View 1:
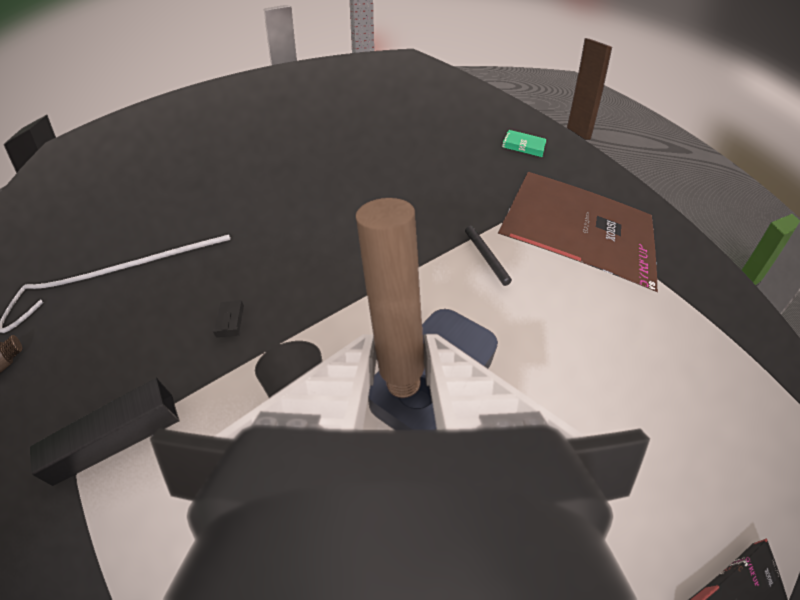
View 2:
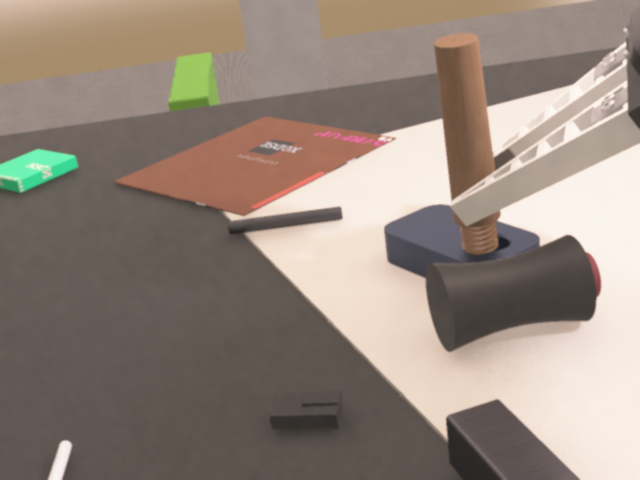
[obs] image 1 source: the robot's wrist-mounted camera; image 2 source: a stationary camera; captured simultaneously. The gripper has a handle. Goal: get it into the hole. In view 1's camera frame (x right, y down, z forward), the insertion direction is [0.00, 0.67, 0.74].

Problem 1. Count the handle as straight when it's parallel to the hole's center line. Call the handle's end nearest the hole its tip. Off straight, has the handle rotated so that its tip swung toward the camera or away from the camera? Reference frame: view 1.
Toward the camera
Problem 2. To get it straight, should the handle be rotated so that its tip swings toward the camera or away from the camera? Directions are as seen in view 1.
Away from the camera
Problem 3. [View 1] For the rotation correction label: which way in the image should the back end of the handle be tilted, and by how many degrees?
Right, 4°
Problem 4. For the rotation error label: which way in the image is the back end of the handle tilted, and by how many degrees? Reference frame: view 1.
Left, 4°
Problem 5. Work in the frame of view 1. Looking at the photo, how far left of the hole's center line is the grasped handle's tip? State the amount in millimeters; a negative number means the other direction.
6.6
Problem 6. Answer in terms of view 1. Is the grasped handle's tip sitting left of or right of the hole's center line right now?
Left
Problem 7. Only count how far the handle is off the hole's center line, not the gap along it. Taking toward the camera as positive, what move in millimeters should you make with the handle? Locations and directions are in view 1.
3.0 mm
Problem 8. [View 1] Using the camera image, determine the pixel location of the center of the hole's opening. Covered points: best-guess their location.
(416,390)
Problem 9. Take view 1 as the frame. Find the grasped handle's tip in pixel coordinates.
(403,384)
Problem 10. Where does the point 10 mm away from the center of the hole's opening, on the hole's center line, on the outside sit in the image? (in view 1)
(417,380)
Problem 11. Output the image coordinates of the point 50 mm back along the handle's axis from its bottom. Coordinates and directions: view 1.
(395,313)
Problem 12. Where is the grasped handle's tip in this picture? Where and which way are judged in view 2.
(480,246)
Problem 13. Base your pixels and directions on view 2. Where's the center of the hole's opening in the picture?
(490,242)
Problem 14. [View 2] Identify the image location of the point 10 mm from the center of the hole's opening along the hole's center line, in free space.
(488,221)
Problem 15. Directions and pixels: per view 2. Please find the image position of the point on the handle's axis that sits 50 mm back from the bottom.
(468,142)
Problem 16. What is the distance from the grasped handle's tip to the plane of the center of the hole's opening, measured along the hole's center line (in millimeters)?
0.7 mm
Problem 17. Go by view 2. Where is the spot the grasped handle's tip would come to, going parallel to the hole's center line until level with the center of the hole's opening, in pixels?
(480,248)
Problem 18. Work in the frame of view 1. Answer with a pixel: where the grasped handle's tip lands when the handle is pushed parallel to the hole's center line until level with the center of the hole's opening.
(403,384)
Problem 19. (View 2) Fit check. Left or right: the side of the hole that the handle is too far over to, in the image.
Left
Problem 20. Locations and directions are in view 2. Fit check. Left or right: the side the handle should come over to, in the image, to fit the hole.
Right
